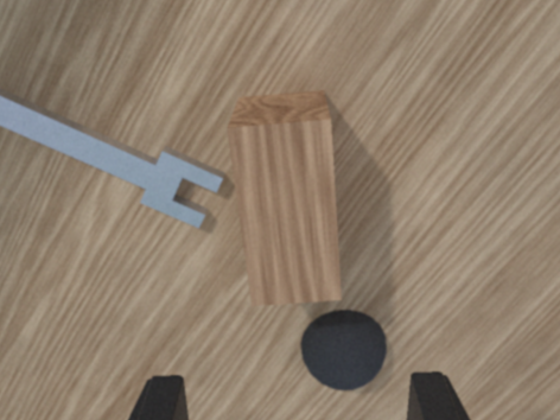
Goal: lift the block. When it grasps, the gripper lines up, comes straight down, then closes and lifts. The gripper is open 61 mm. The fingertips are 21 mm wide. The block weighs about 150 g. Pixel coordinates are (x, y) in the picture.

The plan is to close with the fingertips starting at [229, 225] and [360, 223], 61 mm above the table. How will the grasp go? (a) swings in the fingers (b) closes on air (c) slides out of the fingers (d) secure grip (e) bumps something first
b
